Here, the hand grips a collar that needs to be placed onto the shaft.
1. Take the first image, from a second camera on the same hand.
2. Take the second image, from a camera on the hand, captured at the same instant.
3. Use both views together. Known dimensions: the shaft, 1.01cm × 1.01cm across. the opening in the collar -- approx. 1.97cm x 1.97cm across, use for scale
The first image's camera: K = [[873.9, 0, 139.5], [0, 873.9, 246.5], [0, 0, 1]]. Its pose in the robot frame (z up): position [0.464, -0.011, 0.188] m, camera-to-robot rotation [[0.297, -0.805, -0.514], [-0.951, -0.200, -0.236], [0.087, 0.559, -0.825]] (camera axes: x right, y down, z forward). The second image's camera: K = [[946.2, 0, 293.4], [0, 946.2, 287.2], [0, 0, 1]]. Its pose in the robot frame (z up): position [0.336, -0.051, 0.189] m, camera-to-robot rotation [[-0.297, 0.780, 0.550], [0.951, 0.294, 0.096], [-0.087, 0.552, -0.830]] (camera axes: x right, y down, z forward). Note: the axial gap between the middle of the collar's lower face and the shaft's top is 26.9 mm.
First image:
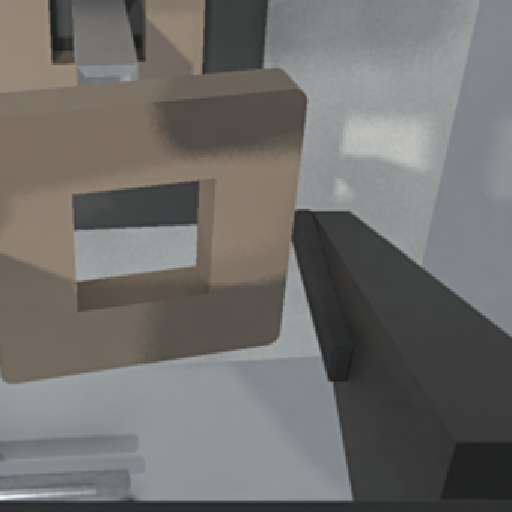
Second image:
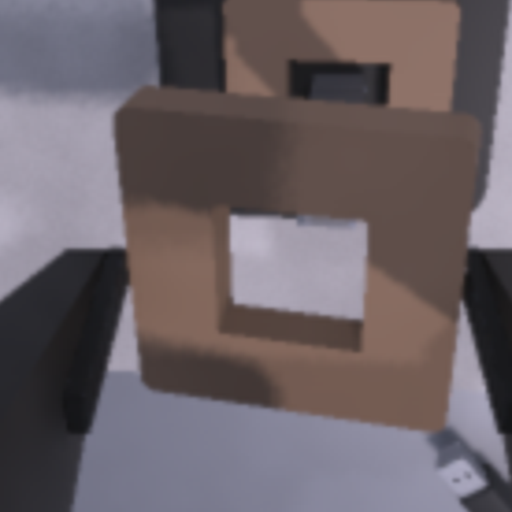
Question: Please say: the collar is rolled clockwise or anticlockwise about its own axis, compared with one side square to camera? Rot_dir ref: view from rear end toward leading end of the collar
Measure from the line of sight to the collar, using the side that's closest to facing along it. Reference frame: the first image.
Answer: clockwise
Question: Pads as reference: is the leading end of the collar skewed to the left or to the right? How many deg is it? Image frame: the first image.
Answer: 13° left
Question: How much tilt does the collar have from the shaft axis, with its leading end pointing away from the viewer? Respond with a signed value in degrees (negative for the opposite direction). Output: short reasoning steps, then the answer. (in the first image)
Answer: Leading end at (133, 219)
10 mm back along its center line: (149, 257)
If it were straight, that would be at (139, 258)
The difference has a component of 1.3 px away from the viewer
At about 5.98 px/mm, that's 1.3 / 5.98 = 0.2 mm
Its rear end leans asin(0.2 / 10) = 1° that way, so its leading end points toward the viewer
Answer: -1
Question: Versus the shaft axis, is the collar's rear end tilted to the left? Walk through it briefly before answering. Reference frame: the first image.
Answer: Leading end at (133, 219)
10 mm back along its center line: (149, 257)
If it were straight, that would be at (139, 258)
The difference has a component of 9.8 px to the right
At about 7.31 px/mm, that's 9.8 / 7.31 = 1.3 mm
Its rear end leans asin(1.3 / 10) = 7° that way, so its leading end points to the left
Answer: no
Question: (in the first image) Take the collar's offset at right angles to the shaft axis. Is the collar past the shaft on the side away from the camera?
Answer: Yes
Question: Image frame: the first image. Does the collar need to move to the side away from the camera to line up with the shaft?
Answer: No
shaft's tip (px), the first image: (108, 96)
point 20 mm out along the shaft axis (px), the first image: (116, 153)
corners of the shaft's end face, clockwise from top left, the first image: (85, 77), (130, 75), (130, 116), (87, 117)
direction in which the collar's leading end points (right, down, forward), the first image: [-0.22, -0.55, 0.80]
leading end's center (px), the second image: (301, 251)
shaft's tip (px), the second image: (326, 204)
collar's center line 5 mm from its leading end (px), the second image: (292, 271)
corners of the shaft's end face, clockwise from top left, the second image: (303, 183), (349, 185), (348, 225), (303, 223)
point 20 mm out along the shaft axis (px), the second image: (318, 270)
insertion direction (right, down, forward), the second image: [0.09, -0.55, 0.83]
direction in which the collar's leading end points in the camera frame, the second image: [0.22, -0.53, 0.82]
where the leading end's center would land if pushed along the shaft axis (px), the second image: (314, 163)
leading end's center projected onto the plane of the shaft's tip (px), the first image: (120, 135)
